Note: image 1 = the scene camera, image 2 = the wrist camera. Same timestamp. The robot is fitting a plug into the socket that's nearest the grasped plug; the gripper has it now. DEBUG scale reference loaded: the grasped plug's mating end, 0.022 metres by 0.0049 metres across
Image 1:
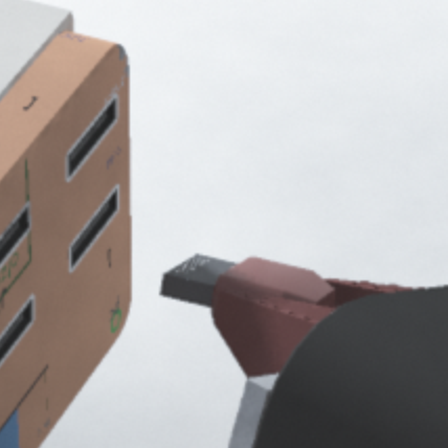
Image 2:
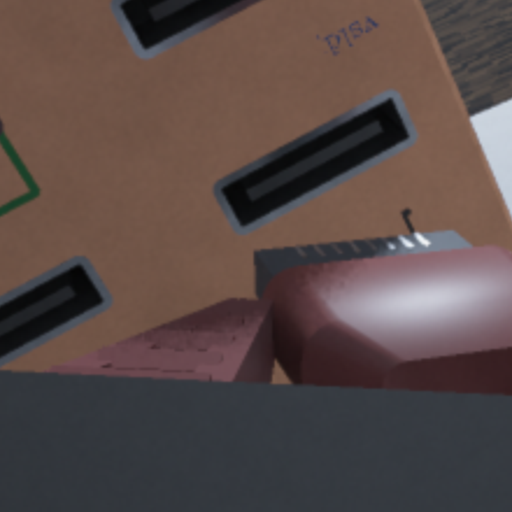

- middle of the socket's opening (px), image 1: [94, 227]
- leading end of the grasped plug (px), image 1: [177, 274]
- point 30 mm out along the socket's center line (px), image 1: [224, 264]
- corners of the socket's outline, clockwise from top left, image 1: [117, 187], [117, 208], [71, 269], [70, 248]
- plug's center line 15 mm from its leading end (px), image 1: [245, 290]
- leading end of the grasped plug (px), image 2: [355, 260]
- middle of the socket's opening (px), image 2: [316, 162]
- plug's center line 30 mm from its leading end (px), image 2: [463, 374]
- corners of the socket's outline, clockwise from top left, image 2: [219, 188], [391, 96], [410, 137], [241, 228]
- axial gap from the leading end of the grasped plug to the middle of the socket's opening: 20.5 mm
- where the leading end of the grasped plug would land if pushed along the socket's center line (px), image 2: [309, 199]
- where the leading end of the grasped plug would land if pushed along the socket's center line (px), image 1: [89, 249]
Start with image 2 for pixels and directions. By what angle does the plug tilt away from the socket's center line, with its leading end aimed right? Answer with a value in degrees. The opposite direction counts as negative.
-3
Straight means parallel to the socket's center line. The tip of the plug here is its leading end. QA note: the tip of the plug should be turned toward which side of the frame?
Right
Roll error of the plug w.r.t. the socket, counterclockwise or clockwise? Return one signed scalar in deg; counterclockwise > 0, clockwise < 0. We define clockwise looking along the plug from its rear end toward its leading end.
-26
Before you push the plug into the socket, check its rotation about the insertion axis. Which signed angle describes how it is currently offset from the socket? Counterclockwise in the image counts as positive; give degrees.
-26°
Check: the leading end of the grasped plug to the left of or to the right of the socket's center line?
left
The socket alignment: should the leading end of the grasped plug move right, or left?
right
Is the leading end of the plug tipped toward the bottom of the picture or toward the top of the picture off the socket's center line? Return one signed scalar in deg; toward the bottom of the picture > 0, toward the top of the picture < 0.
1
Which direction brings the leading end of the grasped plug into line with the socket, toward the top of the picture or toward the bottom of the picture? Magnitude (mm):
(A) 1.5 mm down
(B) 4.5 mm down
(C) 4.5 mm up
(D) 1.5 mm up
C
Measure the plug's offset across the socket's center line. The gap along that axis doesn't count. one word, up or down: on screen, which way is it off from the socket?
down
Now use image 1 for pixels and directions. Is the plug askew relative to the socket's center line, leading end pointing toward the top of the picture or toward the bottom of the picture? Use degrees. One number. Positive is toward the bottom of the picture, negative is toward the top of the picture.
2
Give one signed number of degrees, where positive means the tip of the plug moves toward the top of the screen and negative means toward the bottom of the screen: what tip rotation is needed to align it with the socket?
2
